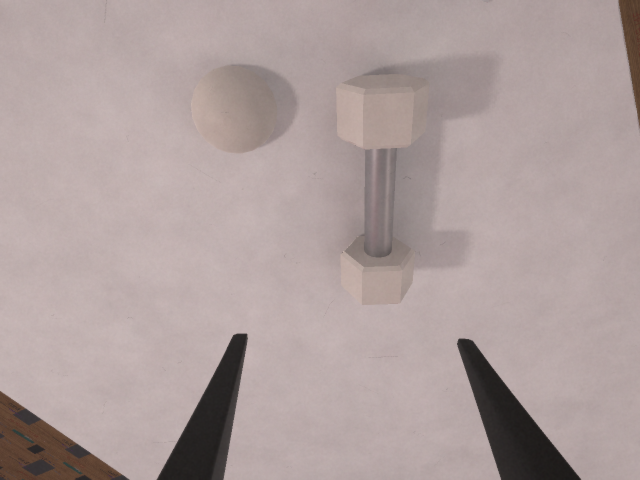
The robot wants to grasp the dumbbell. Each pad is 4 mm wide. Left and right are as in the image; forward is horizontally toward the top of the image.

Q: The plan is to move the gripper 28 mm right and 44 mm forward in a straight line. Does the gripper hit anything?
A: No.
